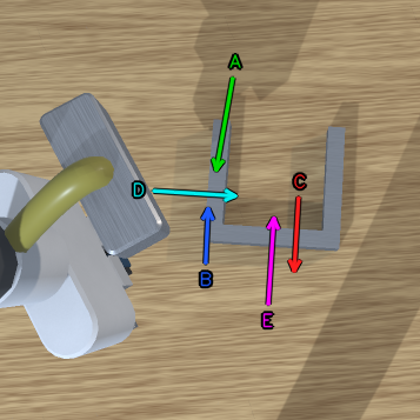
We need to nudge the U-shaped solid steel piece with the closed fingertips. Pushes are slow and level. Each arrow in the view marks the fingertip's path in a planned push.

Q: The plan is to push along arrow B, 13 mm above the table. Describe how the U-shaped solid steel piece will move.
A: It slides, and turns clockwise by about 25° (seen from above).
